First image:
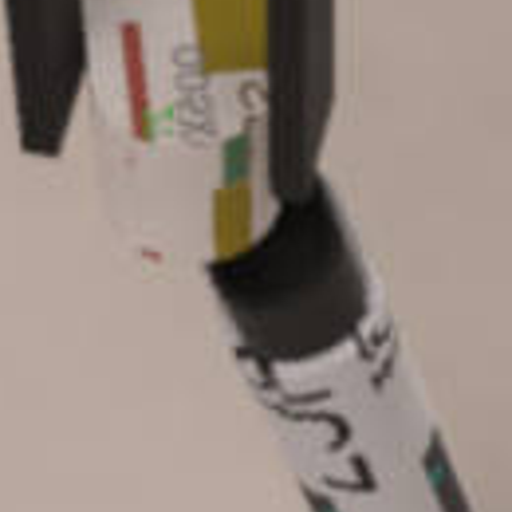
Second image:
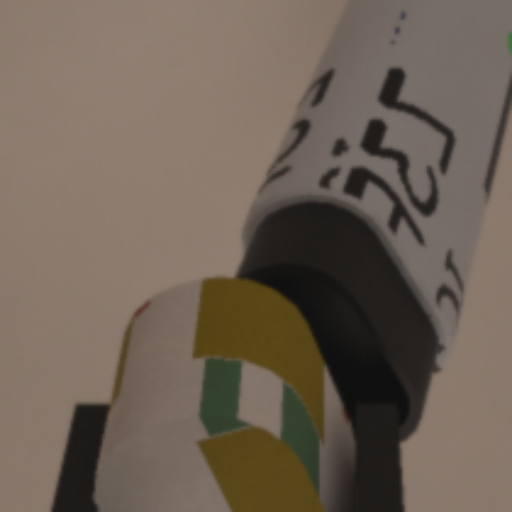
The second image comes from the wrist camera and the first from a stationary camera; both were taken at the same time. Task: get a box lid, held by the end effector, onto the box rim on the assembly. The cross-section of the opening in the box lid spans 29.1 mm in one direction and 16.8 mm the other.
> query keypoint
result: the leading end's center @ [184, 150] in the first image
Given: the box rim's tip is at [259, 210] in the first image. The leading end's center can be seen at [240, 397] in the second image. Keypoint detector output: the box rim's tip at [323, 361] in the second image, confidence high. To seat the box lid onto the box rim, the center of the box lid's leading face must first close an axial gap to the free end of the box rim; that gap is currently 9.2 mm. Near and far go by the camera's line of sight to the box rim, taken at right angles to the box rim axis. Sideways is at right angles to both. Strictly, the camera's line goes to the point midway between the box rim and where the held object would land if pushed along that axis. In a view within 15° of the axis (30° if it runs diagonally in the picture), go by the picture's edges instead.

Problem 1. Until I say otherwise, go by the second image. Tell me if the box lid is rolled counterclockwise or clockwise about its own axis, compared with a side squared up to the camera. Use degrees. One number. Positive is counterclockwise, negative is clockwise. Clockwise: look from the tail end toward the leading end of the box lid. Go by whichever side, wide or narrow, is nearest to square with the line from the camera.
+24
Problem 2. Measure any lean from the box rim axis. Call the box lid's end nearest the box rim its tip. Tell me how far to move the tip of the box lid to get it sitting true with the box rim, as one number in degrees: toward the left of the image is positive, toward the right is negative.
-12°
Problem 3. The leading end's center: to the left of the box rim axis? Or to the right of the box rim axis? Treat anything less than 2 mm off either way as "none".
left
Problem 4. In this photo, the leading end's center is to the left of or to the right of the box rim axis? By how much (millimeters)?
left, 7.2 mm
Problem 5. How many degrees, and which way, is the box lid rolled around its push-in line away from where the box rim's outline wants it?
11° clockwise.
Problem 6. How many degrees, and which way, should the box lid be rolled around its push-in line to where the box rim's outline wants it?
11° counterclockwise.
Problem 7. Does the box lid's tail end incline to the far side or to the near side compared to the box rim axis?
near side
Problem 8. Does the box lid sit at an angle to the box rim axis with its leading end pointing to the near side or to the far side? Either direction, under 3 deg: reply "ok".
far side
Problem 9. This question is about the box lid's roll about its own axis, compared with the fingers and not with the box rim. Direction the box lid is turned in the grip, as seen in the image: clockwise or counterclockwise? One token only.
counterclockwise
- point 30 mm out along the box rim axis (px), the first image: [188, 56]
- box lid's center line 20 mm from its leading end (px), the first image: [178, 38]
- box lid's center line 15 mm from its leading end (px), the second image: [232, 497]
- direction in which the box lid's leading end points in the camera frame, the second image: [0.00, -0.48, 0.88]
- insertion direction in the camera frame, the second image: [0.23, -0.53, 0.81]
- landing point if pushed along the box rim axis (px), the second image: [263, 340]
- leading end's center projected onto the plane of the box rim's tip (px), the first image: [206, 196]
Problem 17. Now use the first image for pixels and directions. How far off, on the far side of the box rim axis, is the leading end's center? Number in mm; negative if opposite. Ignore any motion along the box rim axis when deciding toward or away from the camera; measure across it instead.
+5.3
